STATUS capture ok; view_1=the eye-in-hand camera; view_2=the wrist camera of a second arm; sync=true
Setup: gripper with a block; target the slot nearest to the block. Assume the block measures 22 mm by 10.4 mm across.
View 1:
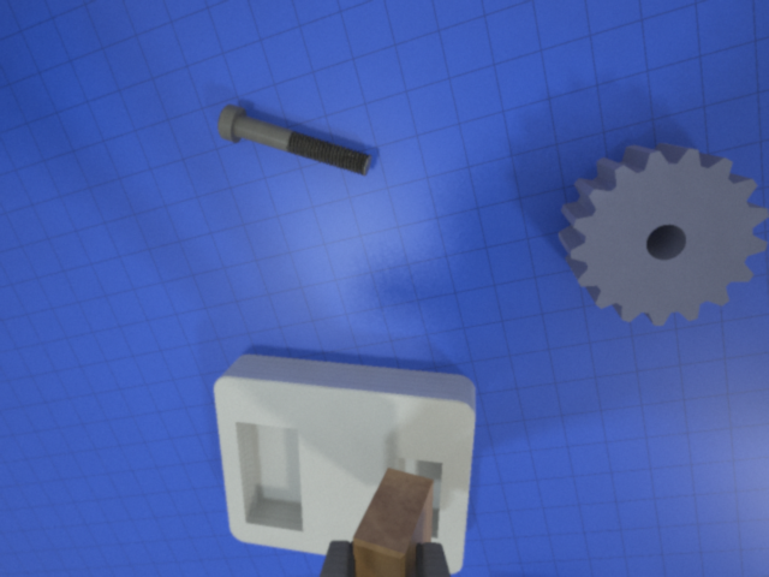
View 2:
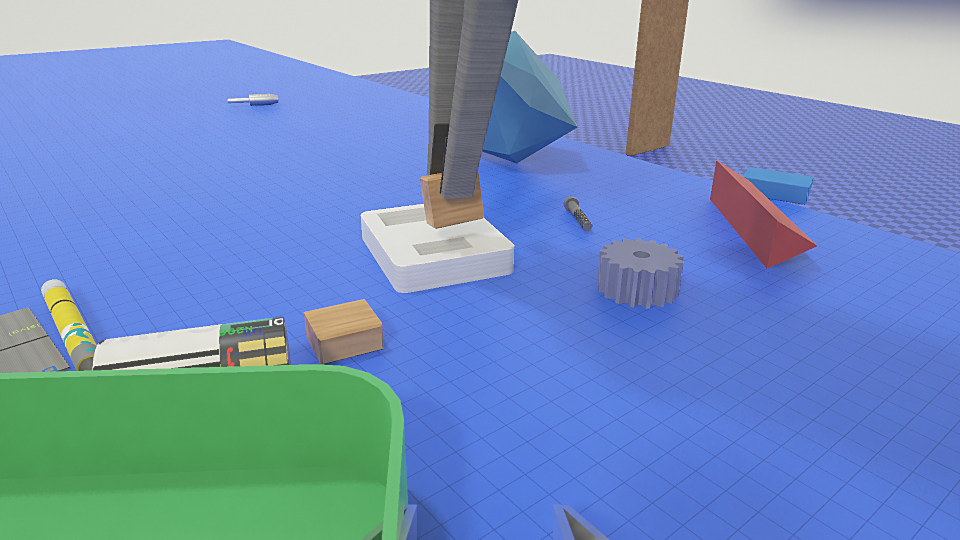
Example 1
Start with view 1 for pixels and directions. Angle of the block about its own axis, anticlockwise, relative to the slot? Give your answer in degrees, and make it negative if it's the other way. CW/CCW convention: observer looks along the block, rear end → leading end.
0
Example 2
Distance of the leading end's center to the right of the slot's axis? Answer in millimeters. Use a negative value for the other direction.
-0.9
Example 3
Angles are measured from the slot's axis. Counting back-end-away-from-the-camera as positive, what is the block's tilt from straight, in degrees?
5 degrees
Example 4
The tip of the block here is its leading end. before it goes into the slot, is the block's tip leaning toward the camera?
yes
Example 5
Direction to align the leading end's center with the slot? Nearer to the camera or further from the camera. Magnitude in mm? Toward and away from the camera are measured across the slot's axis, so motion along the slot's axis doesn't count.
further, 6.0 mm
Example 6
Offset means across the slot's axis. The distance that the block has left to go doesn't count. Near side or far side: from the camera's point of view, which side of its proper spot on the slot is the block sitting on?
Near side
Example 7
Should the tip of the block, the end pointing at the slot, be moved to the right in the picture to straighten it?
No
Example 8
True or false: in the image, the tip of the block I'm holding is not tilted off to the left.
True
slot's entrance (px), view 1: (416, 498)
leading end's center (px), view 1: (410, 508)
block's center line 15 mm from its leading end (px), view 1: (388, 564)
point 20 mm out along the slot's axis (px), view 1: (405, 566)
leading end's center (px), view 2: (455, 221)
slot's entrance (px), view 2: (442, 246)
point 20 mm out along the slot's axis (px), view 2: (441, 201)
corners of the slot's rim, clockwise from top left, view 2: (411, 244), (463, 236), (473, 247), (420, 255)
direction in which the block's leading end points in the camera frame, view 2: [0.12, 0.95, 0.30]
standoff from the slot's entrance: 9.9 mm
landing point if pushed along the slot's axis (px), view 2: (455, 243)
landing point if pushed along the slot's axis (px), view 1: (415, 478)
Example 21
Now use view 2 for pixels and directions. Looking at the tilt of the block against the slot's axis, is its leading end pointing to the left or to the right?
right
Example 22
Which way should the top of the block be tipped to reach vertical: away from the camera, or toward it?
toward
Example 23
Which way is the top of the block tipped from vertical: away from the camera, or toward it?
away
